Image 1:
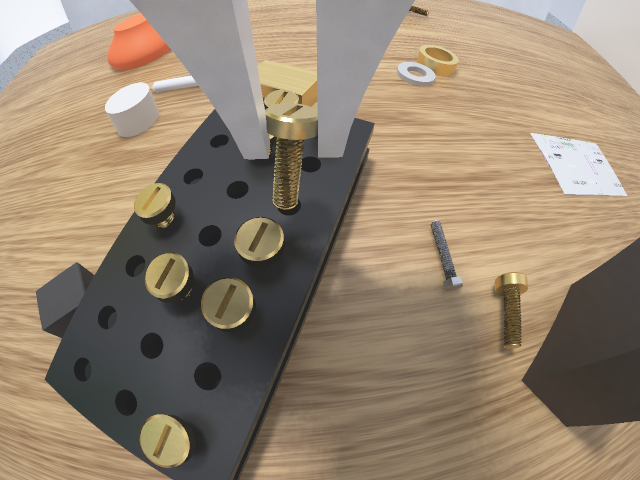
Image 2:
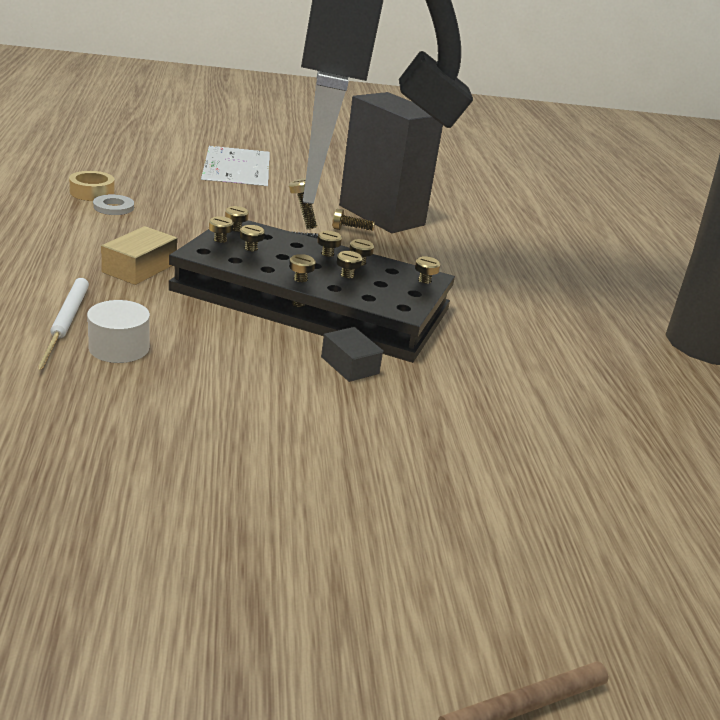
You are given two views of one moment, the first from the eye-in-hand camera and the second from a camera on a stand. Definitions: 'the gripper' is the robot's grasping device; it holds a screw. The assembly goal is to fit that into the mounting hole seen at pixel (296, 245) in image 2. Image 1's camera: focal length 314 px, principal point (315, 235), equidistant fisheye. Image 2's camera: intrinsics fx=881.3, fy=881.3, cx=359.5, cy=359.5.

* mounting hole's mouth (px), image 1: (289, 205)
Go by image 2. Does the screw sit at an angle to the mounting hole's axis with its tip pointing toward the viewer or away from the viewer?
toward
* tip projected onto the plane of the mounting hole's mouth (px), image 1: (287, 225)
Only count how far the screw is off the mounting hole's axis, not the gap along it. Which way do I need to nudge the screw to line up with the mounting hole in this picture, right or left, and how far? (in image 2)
Left, 8 mm
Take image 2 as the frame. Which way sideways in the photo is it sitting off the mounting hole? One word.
right
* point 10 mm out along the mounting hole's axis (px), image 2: (298, 230)
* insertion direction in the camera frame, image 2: [-0.13, 0.85, 0.51]
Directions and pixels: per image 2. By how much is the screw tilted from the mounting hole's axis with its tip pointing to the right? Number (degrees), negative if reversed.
20.0
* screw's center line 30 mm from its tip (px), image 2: (300, 181)
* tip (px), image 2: (311, 227)
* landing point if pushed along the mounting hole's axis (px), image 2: (309, 246)
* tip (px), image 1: (284, 202)
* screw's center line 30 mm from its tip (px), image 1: (293, 111)
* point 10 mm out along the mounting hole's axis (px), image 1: (287, 188)
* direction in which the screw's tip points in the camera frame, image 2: [0.22, 0.89, 0.40]
